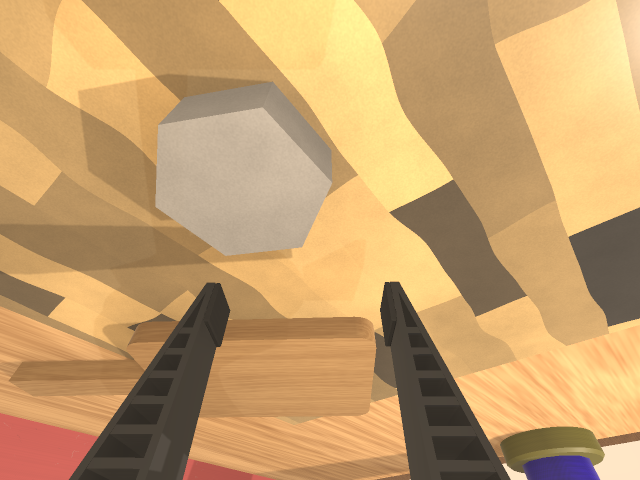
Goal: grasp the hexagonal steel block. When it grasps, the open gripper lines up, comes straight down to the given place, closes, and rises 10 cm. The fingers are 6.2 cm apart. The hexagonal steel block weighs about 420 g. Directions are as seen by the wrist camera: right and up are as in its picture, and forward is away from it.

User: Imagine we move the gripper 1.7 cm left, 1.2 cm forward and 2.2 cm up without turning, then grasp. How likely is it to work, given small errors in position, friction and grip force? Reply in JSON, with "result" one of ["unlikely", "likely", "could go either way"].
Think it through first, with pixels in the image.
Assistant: Open fingertips: (195, 242) and (337, 241)
Their height above the table: 0.8 cm
Way in: clear.
The fingers overlap it by 1.5 cm from their tips.
They only catch its edge, so the first finger pushes it aside.
Answer: {"result": "unlikely"}
